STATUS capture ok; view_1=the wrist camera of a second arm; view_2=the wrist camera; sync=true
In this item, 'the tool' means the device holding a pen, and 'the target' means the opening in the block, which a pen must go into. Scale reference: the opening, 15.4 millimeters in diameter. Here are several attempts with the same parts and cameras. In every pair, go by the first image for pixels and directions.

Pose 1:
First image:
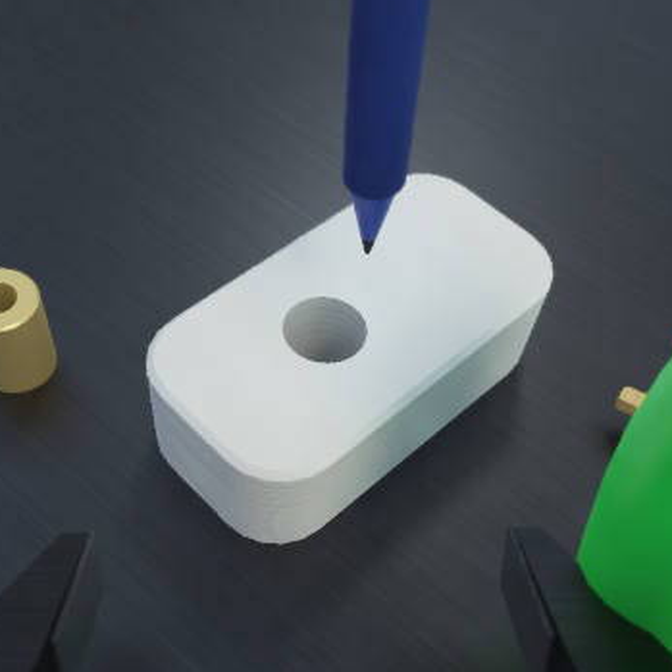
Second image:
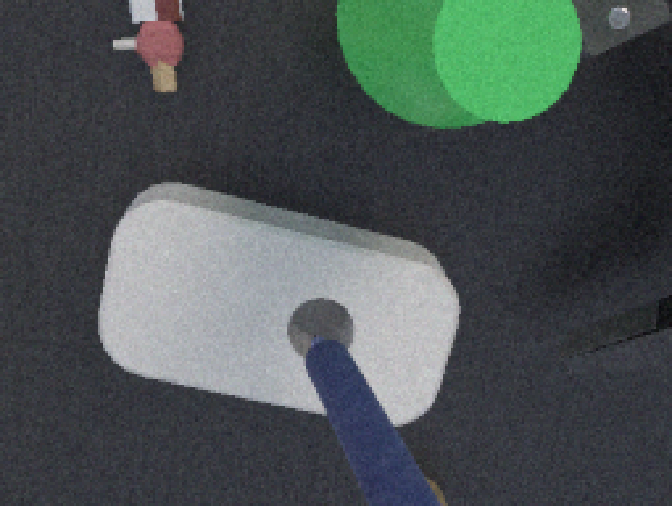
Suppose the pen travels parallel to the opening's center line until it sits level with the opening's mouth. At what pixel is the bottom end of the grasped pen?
[353, 333]
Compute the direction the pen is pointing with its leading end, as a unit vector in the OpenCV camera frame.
[0.01, 0.45, 0.90]

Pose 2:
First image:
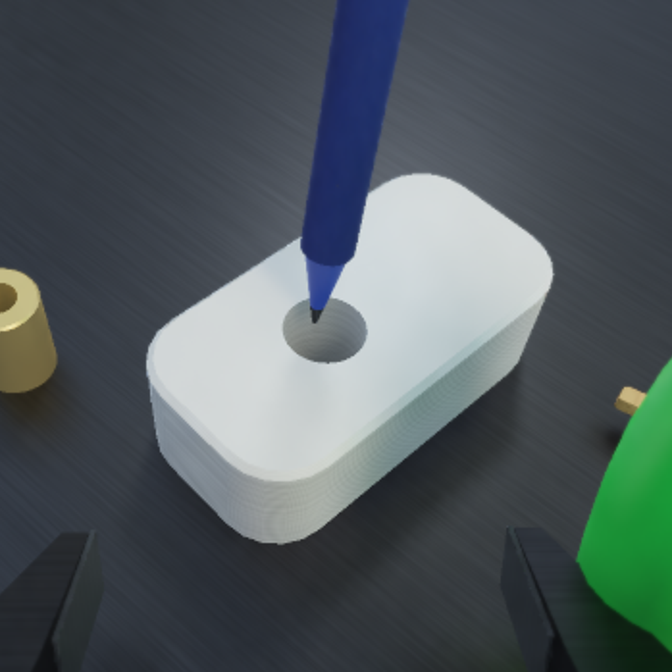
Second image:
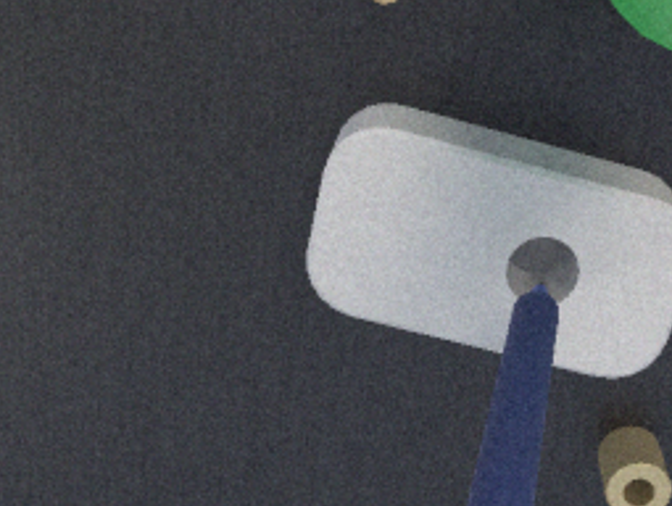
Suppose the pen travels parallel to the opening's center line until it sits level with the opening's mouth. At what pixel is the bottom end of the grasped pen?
[314, 322]
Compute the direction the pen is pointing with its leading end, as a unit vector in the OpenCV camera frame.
[-0.11, 0.61, 0.78]

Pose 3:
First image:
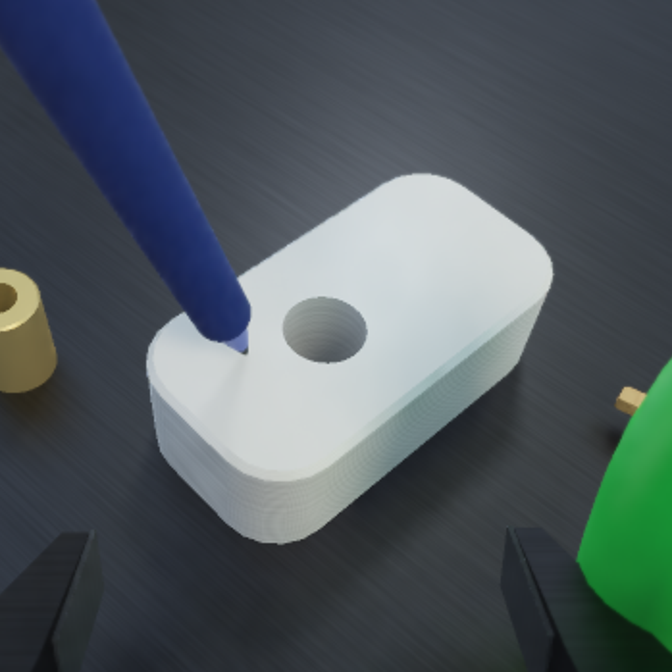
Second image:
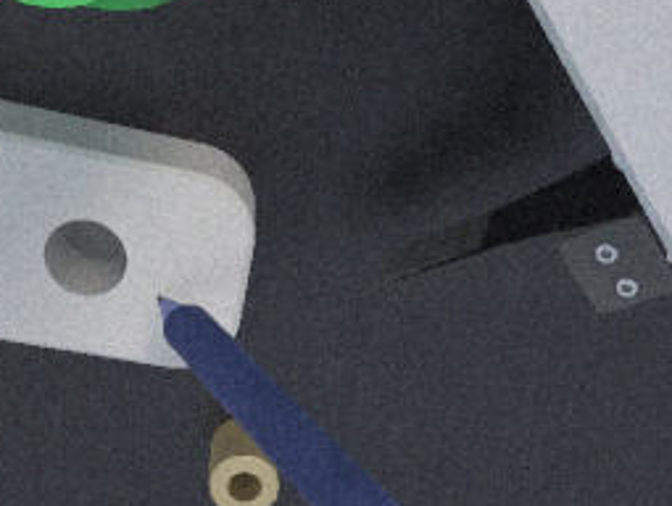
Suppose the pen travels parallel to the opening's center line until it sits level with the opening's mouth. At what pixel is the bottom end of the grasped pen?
[245, 353]
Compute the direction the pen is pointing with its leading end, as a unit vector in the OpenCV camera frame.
[0.16, 0.25, 0.96]

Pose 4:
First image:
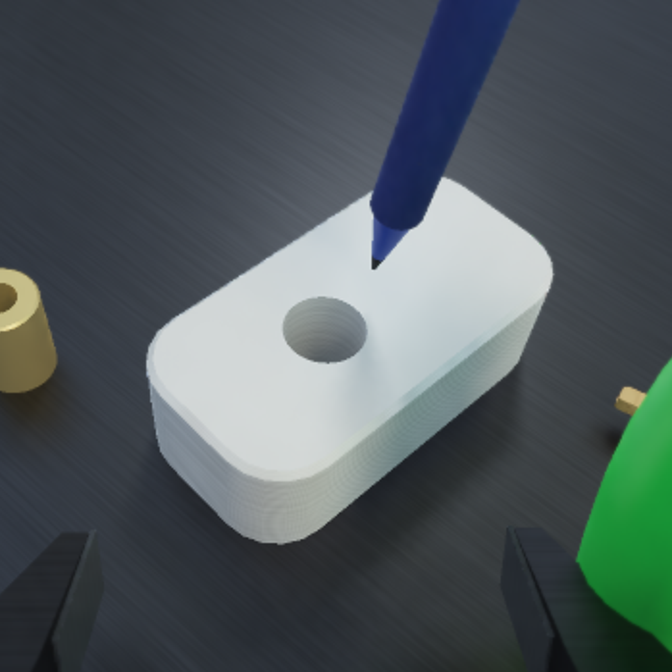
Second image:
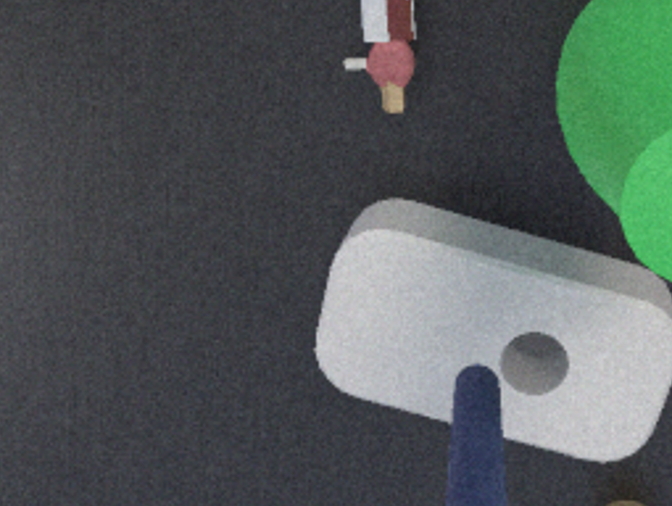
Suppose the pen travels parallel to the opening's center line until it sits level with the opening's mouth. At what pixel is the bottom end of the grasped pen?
[369, 292]
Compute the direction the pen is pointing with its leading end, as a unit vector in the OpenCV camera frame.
[-0.15, 0.40, 0.91]

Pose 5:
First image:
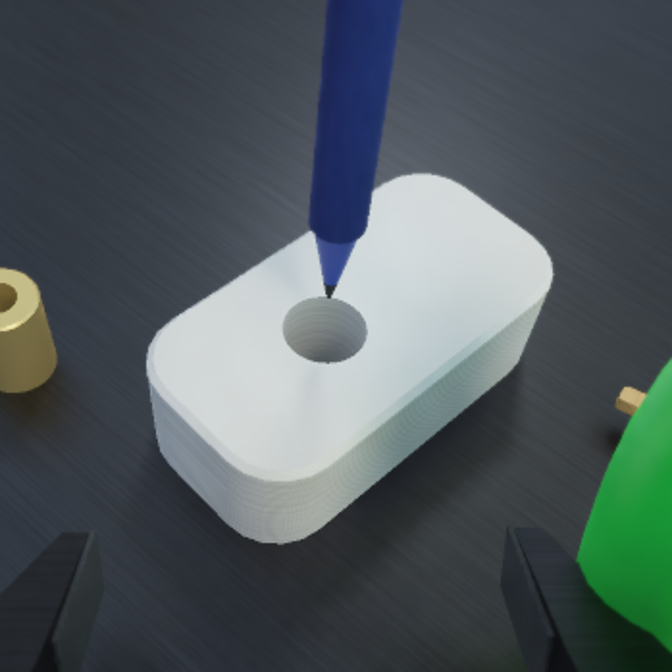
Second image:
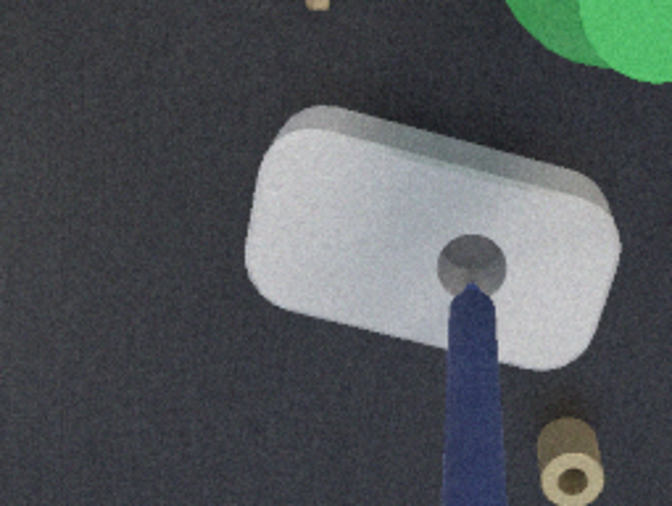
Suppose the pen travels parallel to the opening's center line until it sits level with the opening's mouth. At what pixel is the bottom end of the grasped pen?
[324, 329]
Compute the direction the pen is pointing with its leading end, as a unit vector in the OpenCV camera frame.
[-0.05, 0.53, 0.85]

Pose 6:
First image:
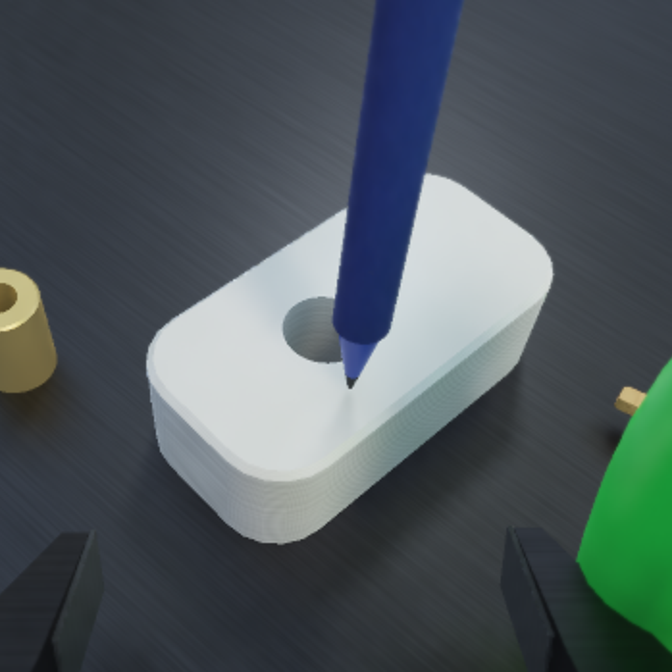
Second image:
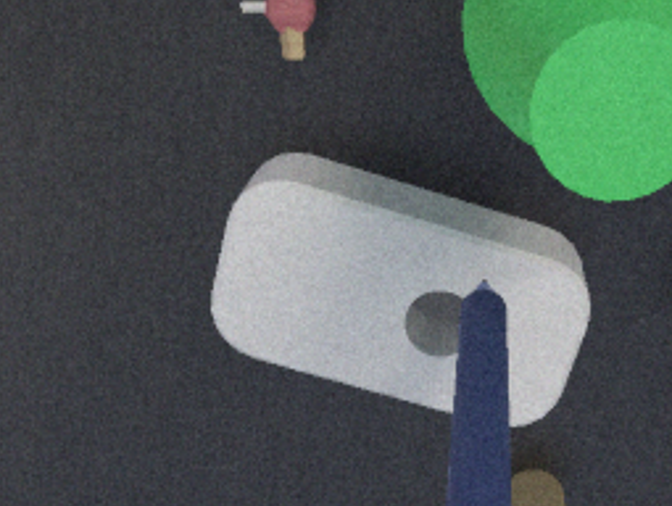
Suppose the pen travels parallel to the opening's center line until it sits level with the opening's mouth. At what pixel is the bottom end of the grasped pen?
[349, 390]
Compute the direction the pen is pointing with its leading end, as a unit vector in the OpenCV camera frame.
[-0.06, 0.54, 0.84]
